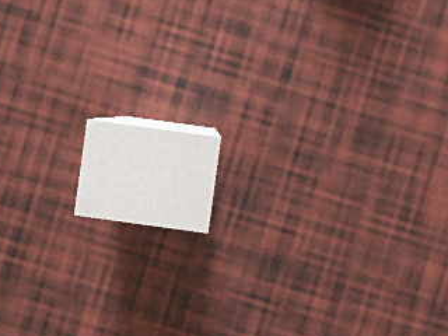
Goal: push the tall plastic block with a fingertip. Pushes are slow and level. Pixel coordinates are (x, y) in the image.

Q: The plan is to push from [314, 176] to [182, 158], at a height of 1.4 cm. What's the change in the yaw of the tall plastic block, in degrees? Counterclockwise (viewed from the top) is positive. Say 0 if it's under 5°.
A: 0
